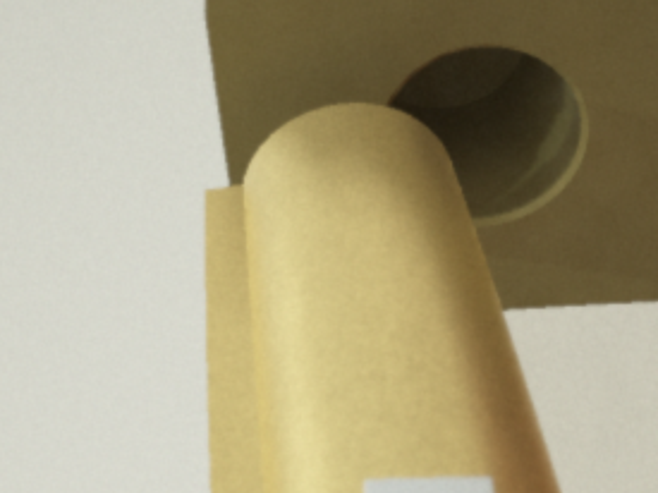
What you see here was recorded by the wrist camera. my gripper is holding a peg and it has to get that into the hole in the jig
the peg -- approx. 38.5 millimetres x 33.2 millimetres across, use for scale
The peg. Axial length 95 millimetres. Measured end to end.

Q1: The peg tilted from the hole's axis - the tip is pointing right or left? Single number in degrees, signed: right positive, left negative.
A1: -2
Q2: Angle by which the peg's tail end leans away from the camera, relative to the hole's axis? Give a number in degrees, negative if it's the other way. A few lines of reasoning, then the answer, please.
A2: If it were straight, the peg would be seen about 33° from end-on
It's seen about 35° from end-on
Its tail end leans 35 - 33 = 2° away from the camera, so its tip points toward the camera
Answer: 2
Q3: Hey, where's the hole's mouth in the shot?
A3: [484, 139]
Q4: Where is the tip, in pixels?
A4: [349, 195]
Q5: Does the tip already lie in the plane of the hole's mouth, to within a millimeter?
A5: no
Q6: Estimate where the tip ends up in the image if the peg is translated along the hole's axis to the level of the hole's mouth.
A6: [343, 157]
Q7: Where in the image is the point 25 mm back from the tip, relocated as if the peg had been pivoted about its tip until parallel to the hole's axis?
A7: [363, 293]
